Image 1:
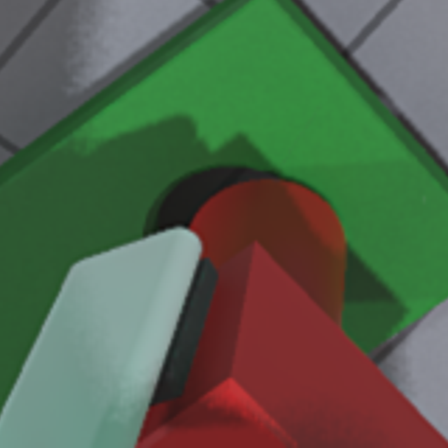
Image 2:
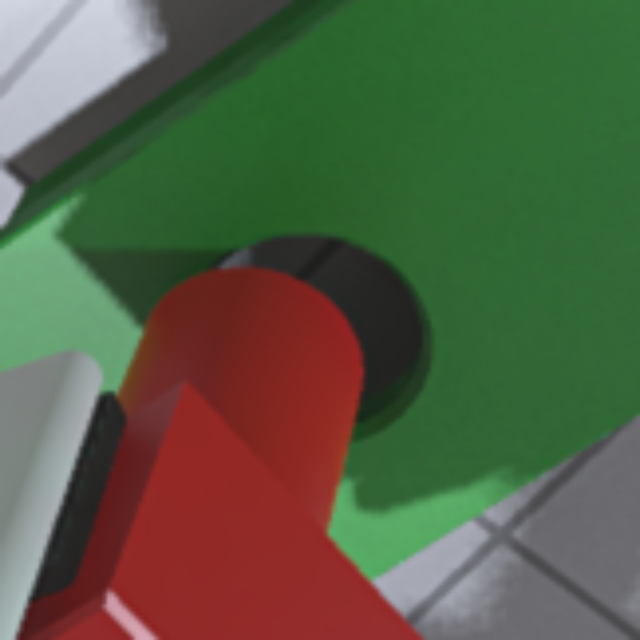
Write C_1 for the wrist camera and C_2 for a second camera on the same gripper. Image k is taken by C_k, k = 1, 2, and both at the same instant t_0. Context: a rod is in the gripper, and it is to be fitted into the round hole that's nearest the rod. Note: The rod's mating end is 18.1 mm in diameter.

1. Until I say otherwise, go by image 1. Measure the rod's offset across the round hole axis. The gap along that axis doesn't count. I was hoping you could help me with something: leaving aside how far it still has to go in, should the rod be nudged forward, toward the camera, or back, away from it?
back
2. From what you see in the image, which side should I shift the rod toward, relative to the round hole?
The left
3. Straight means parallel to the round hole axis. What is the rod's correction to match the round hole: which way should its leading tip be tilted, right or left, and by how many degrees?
Right, 2 degrees
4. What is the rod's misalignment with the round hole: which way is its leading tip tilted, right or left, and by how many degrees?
Left, 2 degrees
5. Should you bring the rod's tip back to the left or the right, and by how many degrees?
The right, 2°
